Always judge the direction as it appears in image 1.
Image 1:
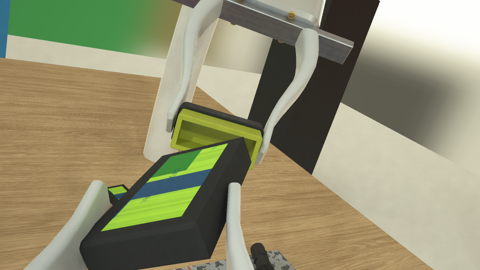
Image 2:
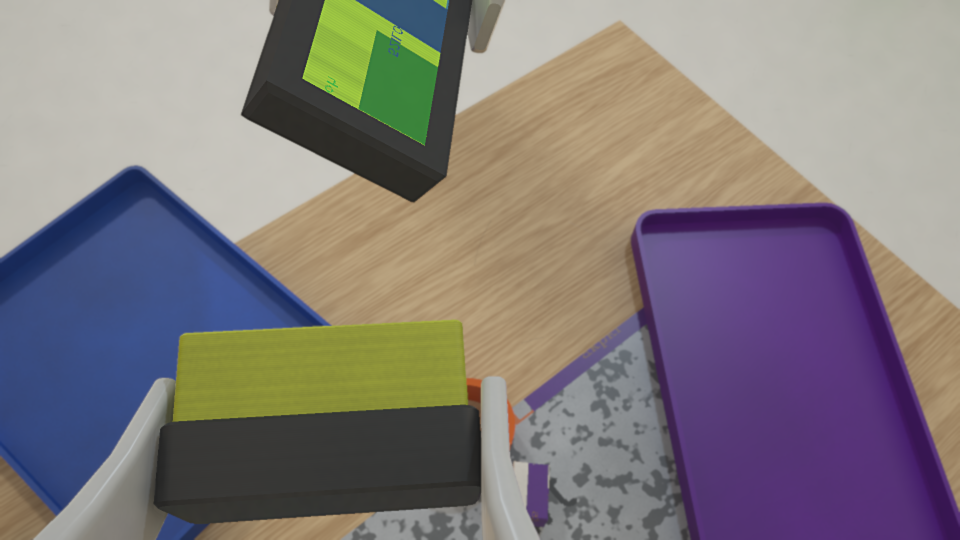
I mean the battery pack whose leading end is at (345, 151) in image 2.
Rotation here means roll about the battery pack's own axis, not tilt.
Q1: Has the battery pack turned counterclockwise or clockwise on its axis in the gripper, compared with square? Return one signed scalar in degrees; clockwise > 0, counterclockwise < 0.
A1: -18
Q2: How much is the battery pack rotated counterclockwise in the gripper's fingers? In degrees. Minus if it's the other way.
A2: 18
